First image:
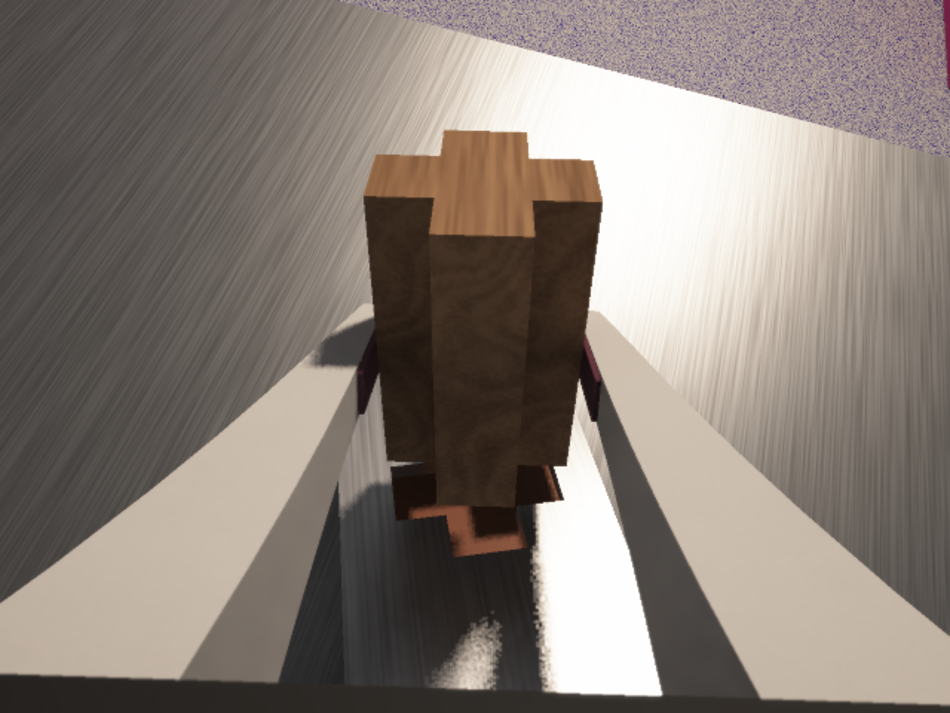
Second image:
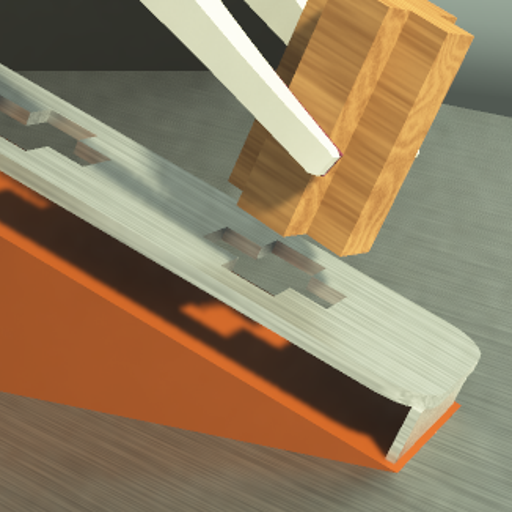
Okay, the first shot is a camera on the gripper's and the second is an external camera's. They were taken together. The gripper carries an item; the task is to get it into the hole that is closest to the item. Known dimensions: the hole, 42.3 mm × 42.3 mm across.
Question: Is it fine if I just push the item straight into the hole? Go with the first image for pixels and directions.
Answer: No. Turn the item 11 degrees counterclockwise, as seen from its rear end. Then guide it straight in.
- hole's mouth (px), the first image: (475, 483)
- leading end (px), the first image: (477, 437)
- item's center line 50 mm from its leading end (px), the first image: (481, 260)
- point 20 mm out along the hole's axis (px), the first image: (477, 428)
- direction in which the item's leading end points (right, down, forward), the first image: [-0.02, 0.77, 0.64]
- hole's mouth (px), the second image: (275, 266)
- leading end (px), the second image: (298, 216)
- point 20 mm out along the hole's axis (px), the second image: (303, 206)
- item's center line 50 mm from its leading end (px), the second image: (372, 58)
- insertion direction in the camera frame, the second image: [-0.43, 0.83, 0.37]
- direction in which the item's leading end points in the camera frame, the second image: [-0.43, 0.82, 0.37]
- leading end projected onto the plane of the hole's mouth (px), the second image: (275, 267)
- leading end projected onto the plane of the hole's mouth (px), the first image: (476, 483)
